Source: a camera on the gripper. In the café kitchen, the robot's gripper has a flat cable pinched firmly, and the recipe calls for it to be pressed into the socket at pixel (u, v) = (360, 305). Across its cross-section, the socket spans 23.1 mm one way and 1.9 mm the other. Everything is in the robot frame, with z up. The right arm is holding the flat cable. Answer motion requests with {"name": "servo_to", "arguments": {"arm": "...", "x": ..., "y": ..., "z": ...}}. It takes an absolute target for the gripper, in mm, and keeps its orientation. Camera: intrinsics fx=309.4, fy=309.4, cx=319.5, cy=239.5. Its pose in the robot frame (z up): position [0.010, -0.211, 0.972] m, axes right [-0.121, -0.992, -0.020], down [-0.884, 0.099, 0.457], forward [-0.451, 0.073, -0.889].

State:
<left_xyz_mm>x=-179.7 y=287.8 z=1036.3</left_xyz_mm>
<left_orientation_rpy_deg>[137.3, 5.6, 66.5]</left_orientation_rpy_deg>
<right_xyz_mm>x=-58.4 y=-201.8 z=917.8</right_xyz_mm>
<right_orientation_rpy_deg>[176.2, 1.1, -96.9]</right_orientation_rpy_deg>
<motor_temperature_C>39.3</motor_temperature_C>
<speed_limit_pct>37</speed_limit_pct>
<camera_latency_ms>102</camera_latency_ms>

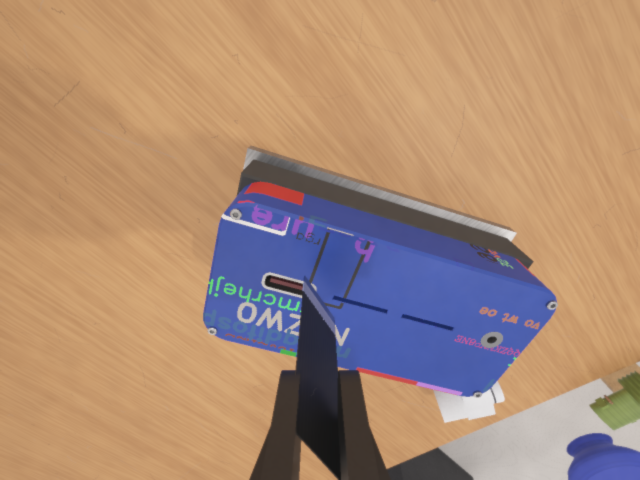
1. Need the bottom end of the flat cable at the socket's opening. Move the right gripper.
{"name": "servo_to", "arguments": {"arm": "right", "x": -68.8, "y": -217.0, "z": 911.3}}
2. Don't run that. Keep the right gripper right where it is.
{"name": "servo_to", "arguments": {"arm": "right", "x": -58.4, "y": -201.8, "z": 917.8}}
